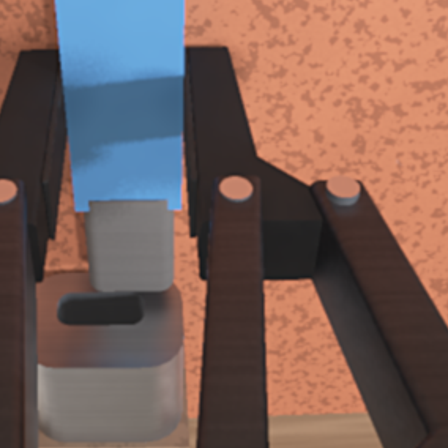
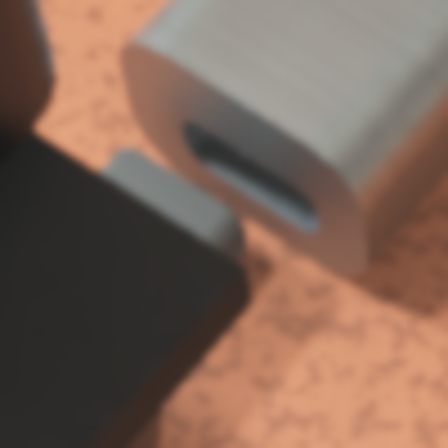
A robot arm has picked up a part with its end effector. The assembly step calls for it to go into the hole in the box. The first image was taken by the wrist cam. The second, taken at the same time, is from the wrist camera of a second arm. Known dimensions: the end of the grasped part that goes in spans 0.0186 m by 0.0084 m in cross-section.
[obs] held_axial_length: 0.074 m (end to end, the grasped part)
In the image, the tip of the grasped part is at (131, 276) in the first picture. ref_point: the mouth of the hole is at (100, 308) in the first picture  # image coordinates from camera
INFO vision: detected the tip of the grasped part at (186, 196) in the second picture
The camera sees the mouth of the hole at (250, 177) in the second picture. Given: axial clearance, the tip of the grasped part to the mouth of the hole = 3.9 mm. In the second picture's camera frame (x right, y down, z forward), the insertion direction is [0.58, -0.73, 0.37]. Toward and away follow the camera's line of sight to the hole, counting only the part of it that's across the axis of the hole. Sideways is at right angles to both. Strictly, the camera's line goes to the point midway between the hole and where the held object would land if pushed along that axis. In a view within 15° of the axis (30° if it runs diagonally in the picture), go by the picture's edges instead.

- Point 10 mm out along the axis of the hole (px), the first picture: (98, 278)
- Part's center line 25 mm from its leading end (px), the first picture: (128, 195)
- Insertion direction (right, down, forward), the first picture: [0.02, 0.80, 0.60]
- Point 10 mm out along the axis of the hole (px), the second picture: (194, 239)
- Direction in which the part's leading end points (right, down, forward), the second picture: [0.58, -0.73, 0.37]
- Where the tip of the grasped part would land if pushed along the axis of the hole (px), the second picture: (207, 172)
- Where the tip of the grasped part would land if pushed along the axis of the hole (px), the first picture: (132, 288)
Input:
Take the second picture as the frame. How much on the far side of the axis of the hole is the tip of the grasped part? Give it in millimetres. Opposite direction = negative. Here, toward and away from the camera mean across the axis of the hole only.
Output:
7.8
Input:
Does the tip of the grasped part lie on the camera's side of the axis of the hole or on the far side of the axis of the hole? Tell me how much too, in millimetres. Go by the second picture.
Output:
7.8 mm to the far side
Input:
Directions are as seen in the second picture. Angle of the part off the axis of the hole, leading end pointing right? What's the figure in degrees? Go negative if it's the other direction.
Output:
-0.3
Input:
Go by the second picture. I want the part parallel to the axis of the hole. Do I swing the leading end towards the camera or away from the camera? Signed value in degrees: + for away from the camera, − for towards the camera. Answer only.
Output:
0.0
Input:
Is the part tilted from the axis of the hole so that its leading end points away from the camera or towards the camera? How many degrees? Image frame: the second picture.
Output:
0.0 deg
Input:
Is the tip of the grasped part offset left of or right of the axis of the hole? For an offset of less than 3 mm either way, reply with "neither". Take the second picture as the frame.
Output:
Left
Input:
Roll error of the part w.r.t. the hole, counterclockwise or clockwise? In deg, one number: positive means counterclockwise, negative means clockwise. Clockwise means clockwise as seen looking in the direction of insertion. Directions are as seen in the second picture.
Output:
0.0
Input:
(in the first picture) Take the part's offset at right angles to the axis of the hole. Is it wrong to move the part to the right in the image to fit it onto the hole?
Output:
Yes
